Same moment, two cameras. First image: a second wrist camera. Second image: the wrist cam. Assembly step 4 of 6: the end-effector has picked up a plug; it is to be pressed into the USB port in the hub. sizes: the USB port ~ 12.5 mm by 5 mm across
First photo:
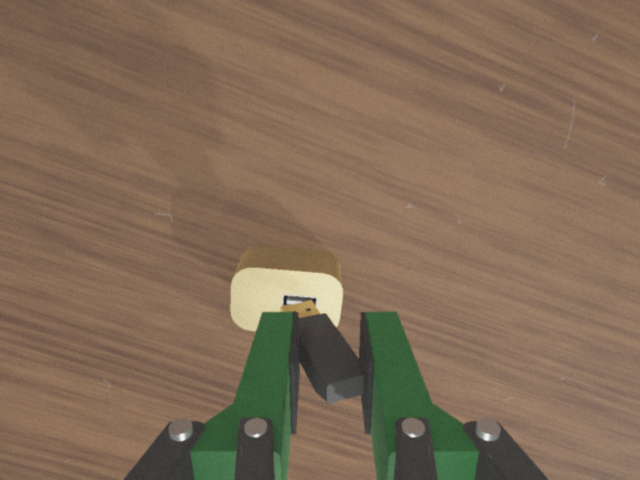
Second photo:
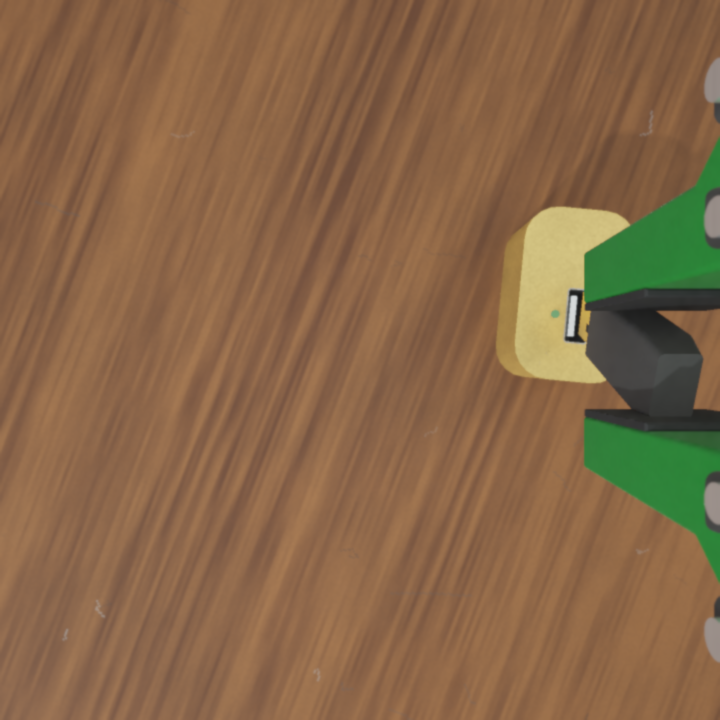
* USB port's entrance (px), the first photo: [299, 302]
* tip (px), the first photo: [296, 308]
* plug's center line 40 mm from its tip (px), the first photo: [339, 379]
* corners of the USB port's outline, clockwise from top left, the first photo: [283, 294], [317, 297], [315, 309], [282, 306]
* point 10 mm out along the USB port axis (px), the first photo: [298, 316]
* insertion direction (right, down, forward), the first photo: [0.00, -0.38, 0.93]
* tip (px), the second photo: [591, 309]
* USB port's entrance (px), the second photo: [577, 316]
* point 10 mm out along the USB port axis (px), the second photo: [592, 313]
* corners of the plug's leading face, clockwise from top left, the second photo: [584, 283], [604, 284], [597, 334], [578, 334]
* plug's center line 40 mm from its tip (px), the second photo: [664, 376]
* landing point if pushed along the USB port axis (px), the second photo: [581, 311]
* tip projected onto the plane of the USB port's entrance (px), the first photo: [296, 299]
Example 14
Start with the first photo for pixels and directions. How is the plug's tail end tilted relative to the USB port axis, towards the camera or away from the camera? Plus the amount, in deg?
0 degrees
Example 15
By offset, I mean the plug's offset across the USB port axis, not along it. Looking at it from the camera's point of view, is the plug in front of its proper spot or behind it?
front
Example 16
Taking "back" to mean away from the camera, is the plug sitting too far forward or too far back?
too far forward
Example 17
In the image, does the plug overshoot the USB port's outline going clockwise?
No.
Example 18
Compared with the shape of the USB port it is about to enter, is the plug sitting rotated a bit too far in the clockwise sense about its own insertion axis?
No
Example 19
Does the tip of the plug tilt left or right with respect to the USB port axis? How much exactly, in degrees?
left, 21 degrees
